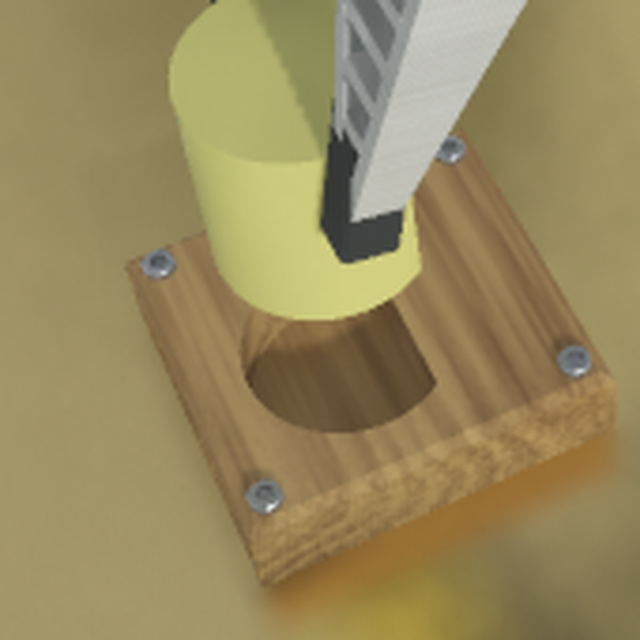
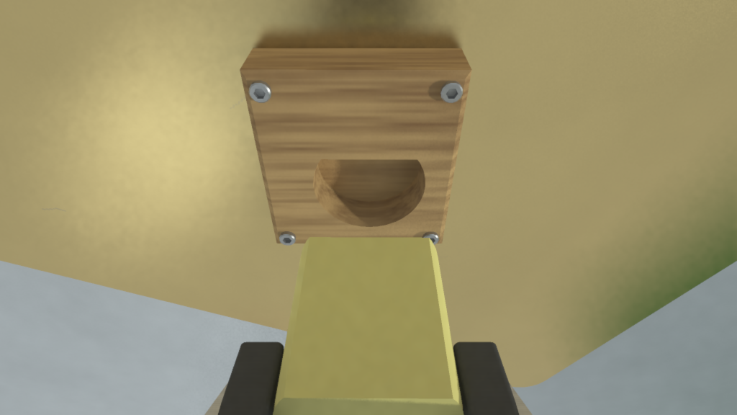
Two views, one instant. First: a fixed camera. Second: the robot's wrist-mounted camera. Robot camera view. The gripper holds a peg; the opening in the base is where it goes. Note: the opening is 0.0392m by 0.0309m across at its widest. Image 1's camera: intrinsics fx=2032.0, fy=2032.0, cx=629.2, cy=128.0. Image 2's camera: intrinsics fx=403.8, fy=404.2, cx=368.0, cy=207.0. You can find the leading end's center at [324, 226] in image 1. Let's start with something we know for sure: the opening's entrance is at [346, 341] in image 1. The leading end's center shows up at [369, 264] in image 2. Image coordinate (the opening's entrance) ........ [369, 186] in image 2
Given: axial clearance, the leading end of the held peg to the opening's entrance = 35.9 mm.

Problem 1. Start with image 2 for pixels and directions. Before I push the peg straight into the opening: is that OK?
Yes. It's lined up and straight, so guide it straight in.
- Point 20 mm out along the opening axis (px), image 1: [334, 279]
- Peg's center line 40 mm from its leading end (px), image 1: [295, 74]
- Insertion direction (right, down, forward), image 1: [-0.01, 0.63, 0.78]
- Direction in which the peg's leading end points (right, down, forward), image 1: [0.00, 0.63, 0.78]
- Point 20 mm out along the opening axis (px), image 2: [369, 225]
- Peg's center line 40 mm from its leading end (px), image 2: [368, 412]
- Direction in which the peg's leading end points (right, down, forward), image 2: [0.01, -0.66, 0.75]
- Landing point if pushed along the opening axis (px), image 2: [369, 186]
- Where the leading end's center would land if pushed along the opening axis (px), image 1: [346, 341]
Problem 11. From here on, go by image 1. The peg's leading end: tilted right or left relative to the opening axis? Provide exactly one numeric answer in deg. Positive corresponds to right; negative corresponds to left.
0
